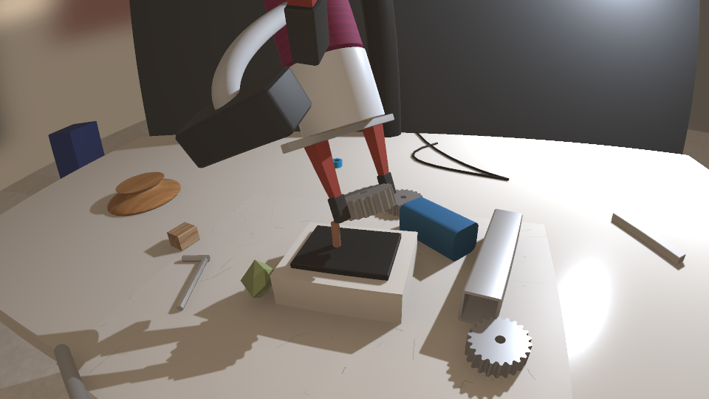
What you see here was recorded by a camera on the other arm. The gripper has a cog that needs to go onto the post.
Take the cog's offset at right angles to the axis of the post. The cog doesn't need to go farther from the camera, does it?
Yes, it does.

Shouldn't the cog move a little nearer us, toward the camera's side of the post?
No

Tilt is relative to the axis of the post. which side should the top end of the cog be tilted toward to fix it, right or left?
right

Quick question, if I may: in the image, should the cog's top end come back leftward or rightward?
It should come back 13° rightward.

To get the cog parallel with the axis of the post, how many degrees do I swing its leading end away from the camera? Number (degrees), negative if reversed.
+15

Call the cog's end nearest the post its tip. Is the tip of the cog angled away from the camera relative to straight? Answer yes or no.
no
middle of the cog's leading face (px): [367, 210]
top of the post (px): [335, 222]
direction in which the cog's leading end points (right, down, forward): [0.28, 0.94, 0.18]
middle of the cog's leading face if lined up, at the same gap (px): [333, 207]
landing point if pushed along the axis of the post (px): [368, 226]
